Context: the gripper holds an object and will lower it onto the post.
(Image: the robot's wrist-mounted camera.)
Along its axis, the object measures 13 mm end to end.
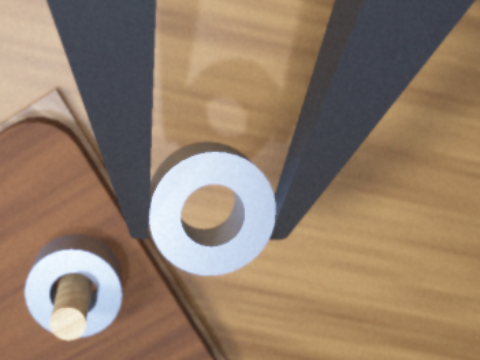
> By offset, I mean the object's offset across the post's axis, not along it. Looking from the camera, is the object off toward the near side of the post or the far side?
Near side

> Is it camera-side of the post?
Yes.

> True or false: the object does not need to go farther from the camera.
False

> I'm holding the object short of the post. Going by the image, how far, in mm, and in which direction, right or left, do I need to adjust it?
30.7 mm, left
